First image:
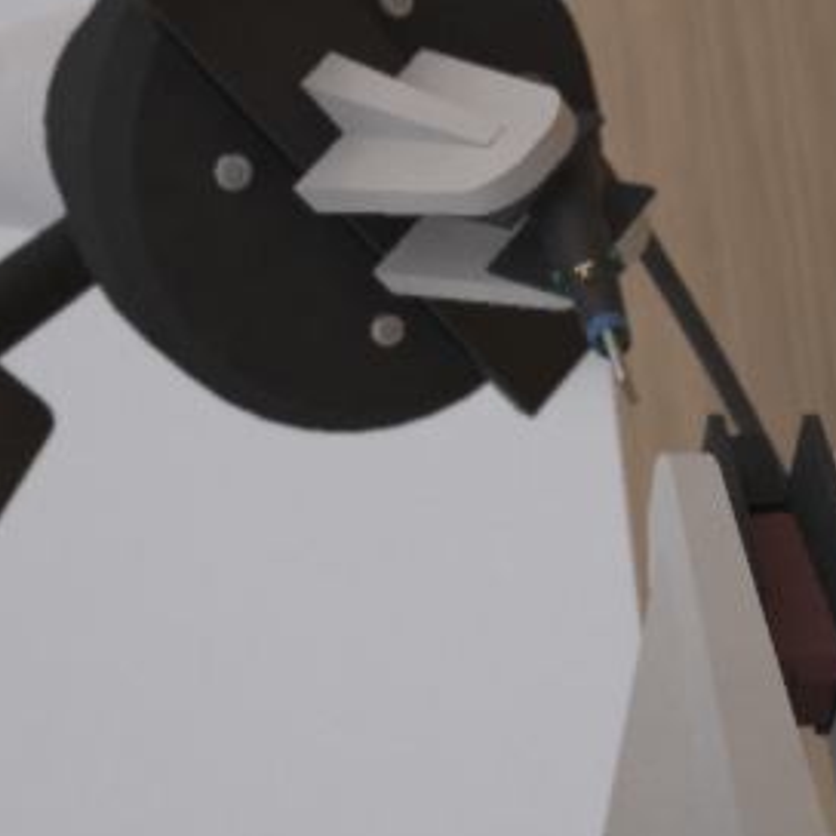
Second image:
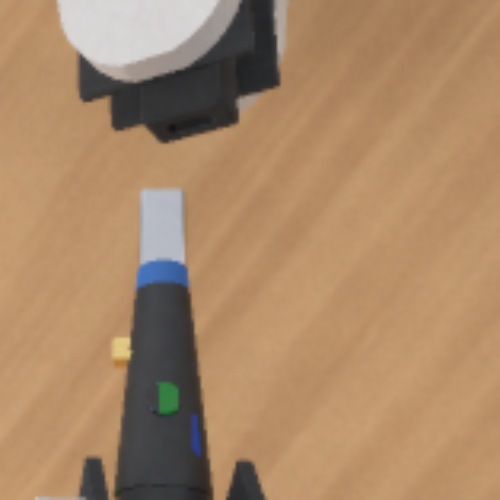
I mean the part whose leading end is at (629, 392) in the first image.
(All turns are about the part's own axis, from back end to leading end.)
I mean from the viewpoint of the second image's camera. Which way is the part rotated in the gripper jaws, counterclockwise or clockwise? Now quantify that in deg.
Counterclockwise, 11°
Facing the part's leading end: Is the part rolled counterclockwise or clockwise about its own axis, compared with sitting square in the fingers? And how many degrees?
Clockwise, 11°
